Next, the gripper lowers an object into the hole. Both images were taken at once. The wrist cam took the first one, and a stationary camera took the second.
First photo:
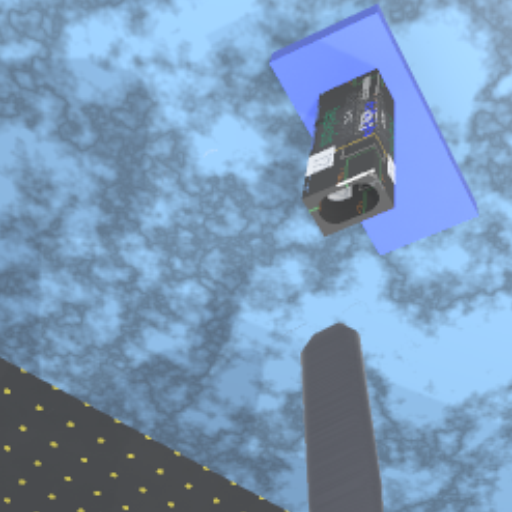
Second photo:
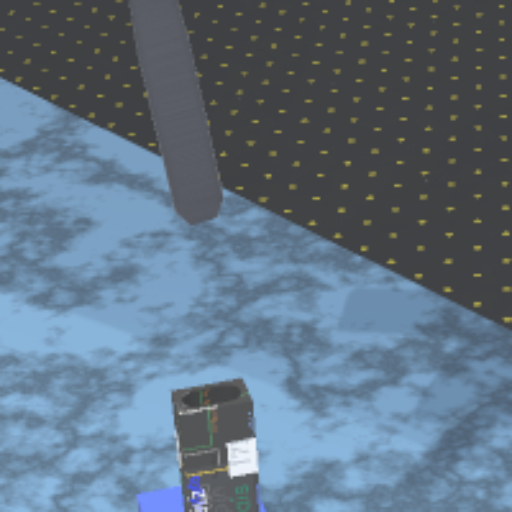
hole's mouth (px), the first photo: [348, 203]

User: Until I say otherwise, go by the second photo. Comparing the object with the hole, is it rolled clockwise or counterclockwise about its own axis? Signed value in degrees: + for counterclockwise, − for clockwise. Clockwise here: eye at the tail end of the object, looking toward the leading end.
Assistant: 1
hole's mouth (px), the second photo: [211, 395]
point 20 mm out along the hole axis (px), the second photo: [204, 323]
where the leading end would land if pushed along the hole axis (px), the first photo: [341, 206]
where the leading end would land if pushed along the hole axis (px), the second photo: [218, 394]
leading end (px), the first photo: [329, 333]
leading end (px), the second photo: [202, 219]
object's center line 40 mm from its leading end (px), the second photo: [164, 49]
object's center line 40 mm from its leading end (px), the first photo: [345, 496]
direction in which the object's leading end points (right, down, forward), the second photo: [0.19, 0.77, 0.61]
